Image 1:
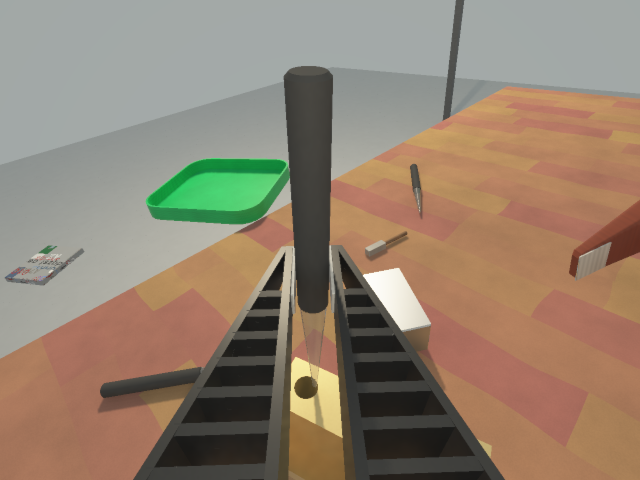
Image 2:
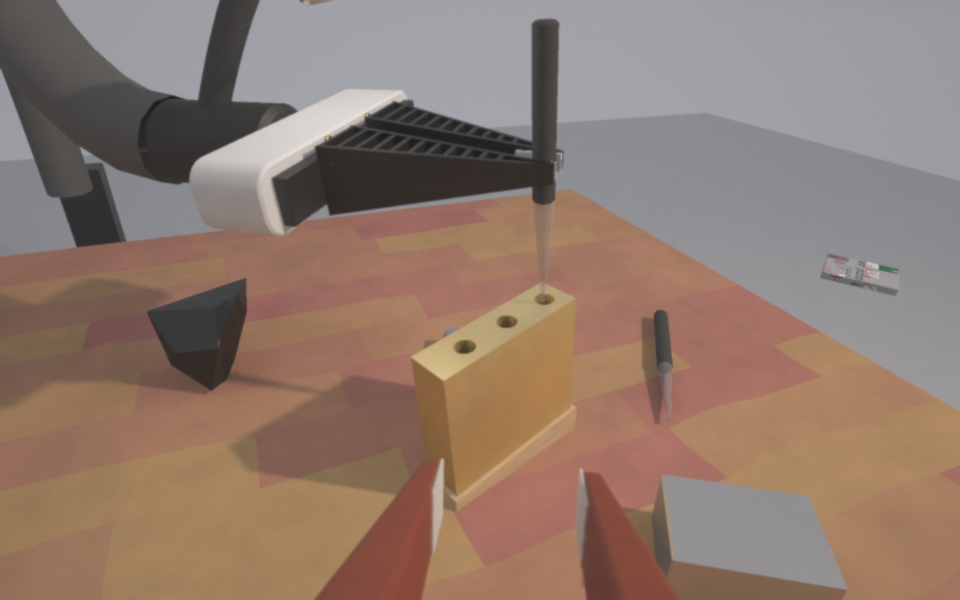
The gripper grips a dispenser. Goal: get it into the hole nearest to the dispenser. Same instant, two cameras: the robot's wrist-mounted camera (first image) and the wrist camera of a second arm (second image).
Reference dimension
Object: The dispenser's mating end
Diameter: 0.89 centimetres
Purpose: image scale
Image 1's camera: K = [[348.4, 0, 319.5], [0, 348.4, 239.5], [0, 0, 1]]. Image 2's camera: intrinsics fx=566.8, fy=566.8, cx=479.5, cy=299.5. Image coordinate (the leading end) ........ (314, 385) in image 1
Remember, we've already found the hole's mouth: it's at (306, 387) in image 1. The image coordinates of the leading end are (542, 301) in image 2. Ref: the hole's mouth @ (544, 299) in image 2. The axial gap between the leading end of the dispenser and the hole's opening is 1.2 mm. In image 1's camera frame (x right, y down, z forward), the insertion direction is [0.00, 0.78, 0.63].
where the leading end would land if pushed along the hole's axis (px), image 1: (314, 386)
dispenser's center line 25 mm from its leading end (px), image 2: (543, 254)
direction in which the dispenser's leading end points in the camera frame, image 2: [0.05, 0.84, 0.55]
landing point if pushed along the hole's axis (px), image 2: (542, 303)
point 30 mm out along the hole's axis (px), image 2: (544, 242)
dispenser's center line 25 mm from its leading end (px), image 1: (314, 349)
